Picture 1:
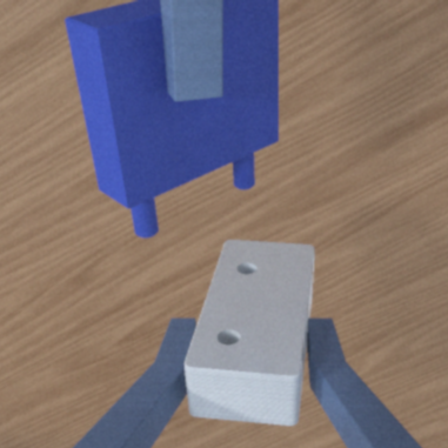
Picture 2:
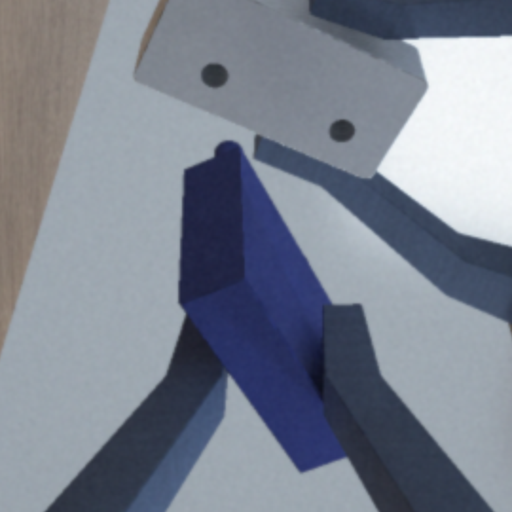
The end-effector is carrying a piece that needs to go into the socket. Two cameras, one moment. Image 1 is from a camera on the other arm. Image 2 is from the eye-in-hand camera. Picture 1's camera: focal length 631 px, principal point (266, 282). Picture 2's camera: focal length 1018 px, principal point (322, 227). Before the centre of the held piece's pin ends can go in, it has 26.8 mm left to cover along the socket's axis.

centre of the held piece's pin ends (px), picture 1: (198, 208)
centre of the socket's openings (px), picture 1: (238, 300)
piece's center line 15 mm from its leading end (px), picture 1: (192, 149)
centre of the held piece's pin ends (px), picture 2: (263, 209)
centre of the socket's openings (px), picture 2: (279, 103)
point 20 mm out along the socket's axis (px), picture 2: (280, 154)
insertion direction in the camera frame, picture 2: [-0.04, -0.58, 0.81]
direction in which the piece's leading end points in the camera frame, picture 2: [-0.08, -0.60, 0.80]
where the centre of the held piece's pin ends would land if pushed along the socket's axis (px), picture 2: (264, 137)
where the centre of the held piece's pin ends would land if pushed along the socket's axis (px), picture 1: (205, 299)
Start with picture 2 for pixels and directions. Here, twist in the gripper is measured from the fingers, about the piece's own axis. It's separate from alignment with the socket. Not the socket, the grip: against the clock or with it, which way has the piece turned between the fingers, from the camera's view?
against
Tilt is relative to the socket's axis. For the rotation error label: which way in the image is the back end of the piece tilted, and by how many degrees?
Right, 2°
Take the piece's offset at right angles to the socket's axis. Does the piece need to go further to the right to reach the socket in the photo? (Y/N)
Y
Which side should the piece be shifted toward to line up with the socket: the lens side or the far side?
the lens side
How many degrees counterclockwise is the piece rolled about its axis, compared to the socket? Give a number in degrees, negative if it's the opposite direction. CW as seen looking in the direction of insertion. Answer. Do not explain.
-39
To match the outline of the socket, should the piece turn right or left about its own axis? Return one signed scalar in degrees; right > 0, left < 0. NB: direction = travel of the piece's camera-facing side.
-39
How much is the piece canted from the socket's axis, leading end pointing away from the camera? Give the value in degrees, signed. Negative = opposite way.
-1
